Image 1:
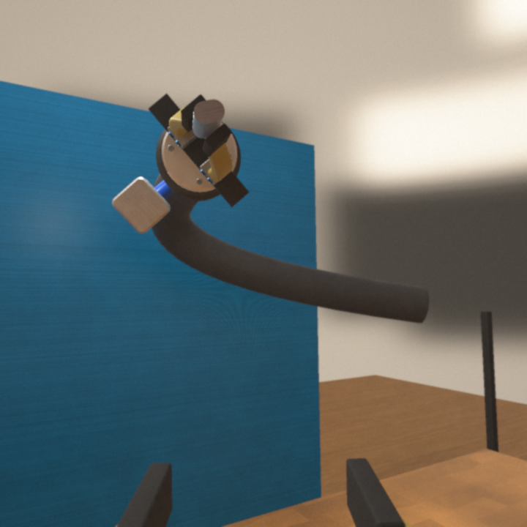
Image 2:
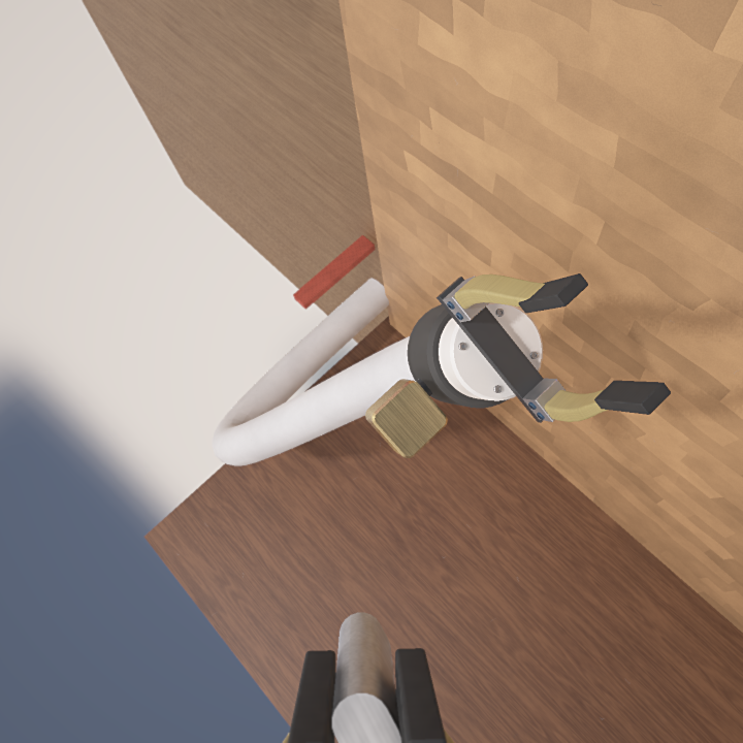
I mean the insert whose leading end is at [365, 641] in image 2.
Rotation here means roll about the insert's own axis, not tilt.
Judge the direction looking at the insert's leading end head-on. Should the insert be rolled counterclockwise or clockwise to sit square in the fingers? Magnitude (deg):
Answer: Counterclockwise, 27°
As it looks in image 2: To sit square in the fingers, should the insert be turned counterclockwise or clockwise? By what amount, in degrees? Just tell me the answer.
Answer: Clockwise, 27°
